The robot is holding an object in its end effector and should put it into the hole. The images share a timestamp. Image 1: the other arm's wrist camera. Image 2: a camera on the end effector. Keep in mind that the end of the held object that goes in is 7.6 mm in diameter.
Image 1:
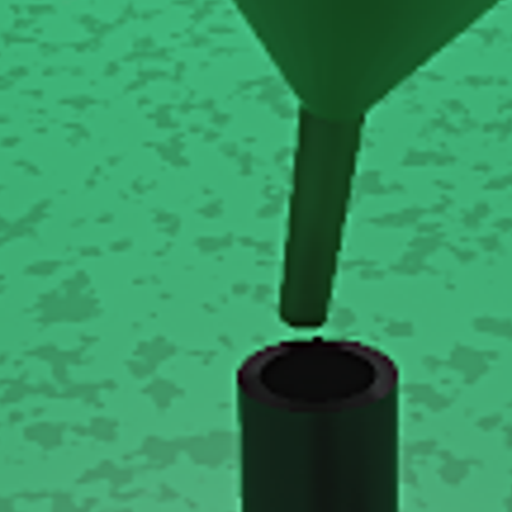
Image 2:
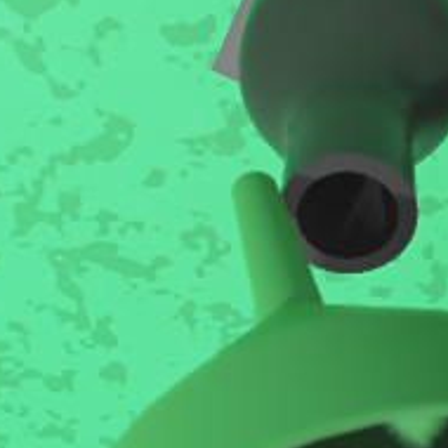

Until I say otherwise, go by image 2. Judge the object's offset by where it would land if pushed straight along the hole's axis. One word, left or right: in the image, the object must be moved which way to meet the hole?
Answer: right
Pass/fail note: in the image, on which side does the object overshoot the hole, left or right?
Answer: Left
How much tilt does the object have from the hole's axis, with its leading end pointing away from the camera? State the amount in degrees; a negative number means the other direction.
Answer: 3
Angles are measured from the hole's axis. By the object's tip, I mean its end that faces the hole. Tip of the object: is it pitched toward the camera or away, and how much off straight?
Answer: Away, 3°
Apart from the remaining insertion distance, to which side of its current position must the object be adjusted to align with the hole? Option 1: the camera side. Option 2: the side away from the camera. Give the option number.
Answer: 2
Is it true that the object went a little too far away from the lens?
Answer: No
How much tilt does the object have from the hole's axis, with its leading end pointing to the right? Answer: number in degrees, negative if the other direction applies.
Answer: -14
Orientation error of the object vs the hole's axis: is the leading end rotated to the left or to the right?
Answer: left
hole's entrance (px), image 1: x=317, y=373
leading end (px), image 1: x=302, y=314
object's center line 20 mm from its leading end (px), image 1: x=322, y=177
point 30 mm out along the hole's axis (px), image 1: x=314, y=128
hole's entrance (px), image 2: x=347, y=216
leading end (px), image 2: x=254, y=192
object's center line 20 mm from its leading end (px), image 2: x=280, y=278
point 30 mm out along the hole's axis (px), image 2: x=340, y=365
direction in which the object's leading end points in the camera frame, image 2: [-0.20, -0.59, 0.78]
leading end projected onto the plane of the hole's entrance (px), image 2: x=255, y=185
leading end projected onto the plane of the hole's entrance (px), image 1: x=302, y=325
